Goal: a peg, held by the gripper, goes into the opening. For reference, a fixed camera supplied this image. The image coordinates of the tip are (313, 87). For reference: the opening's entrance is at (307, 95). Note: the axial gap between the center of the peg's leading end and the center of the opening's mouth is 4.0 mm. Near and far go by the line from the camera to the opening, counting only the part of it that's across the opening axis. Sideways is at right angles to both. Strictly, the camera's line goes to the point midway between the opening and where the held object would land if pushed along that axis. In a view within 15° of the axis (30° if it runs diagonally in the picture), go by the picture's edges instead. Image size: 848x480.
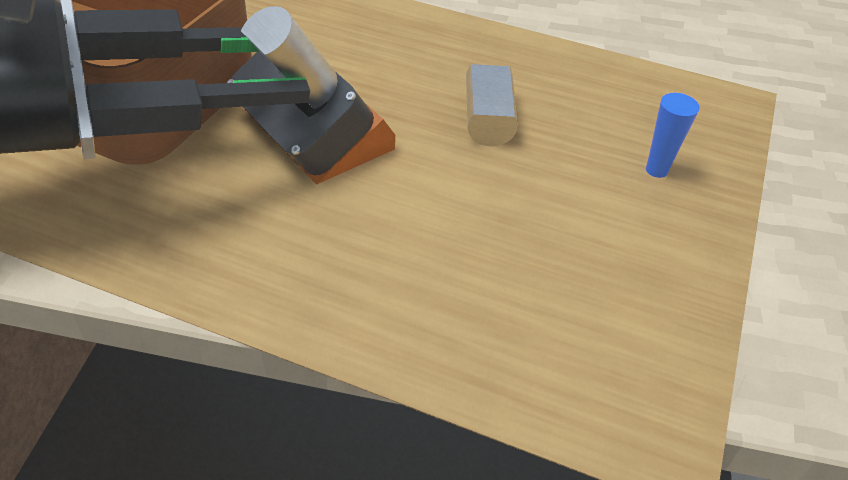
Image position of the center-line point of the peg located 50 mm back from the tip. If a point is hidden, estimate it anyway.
(272, 40)
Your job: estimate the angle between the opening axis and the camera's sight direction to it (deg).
45 degrees
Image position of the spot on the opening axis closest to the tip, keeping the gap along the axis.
(304, 91)
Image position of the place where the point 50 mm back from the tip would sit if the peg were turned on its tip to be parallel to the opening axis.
(272, 39)
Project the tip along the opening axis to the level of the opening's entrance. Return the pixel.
(316, 90)
